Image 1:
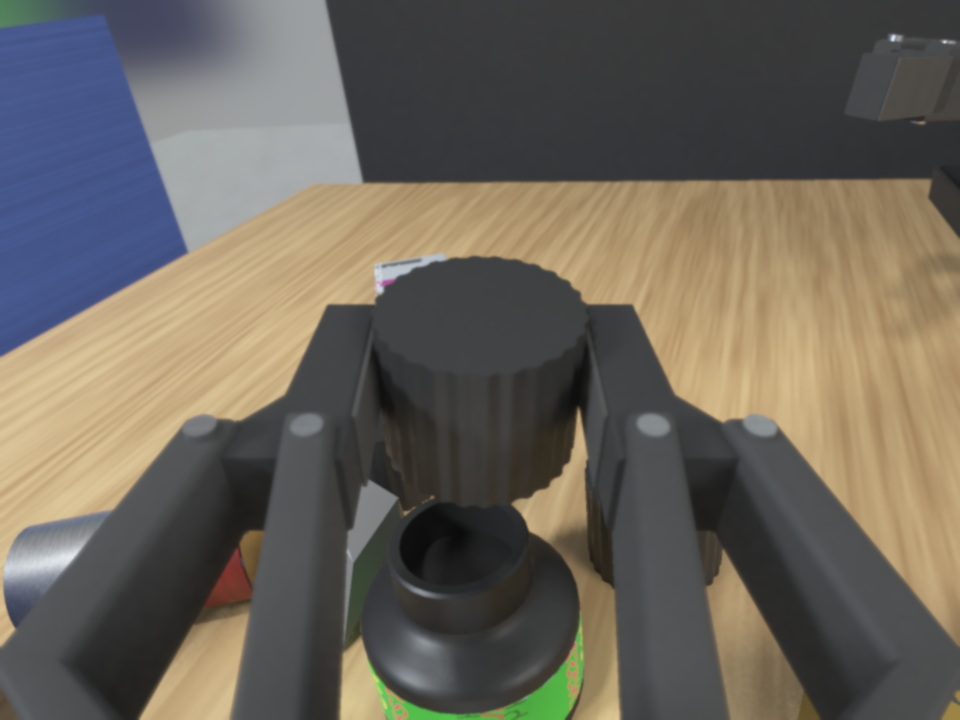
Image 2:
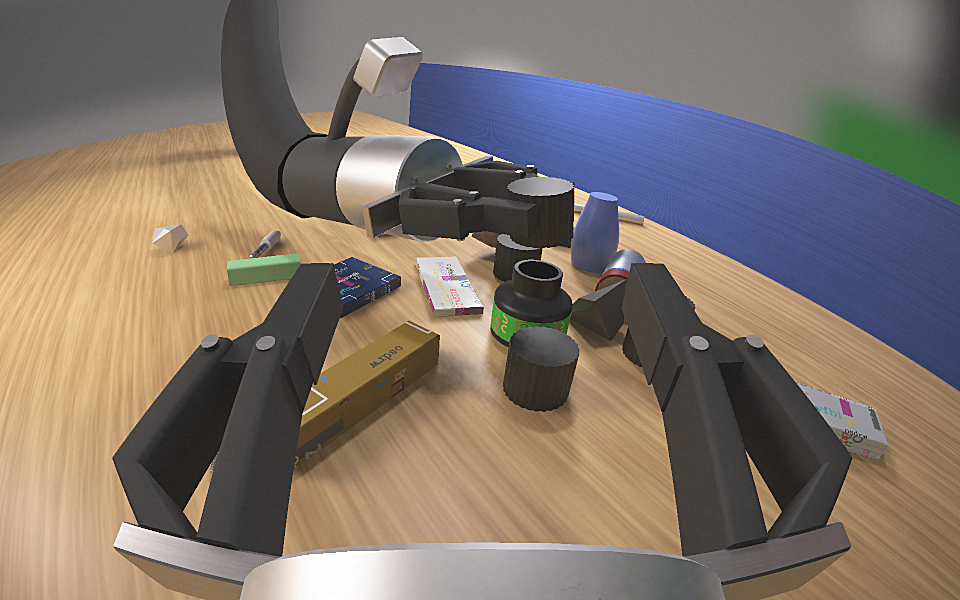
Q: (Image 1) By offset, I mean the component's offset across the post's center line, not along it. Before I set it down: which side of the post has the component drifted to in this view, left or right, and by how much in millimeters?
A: Right, 8.2 millimeters
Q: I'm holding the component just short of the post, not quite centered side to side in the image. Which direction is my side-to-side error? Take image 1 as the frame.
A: Rightward.
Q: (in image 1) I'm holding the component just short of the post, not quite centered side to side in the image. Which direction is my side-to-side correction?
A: Leftward.
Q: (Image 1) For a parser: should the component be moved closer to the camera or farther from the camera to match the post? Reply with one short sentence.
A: It should be moved closer to the camera.
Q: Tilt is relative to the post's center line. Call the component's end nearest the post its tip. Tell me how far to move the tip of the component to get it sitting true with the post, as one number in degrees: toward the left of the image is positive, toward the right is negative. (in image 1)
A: -6°
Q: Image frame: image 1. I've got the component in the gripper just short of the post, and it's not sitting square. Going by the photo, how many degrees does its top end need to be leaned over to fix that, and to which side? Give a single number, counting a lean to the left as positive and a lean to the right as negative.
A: 6°
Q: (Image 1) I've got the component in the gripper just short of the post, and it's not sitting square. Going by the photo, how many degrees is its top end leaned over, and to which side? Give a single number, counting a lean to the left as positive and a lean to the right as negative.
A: -6°
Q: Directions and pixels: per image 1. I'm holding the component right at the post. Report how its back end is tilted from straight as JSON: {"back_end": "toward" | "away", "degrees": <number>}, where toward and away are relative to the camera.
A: {"back_end": "toward", "degrees": 8}
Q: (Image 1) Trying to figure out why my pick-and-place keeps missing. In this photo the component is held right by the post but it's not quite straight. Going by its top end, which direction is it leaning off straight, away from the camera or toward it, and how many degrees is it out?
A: Toward the camera, 8°
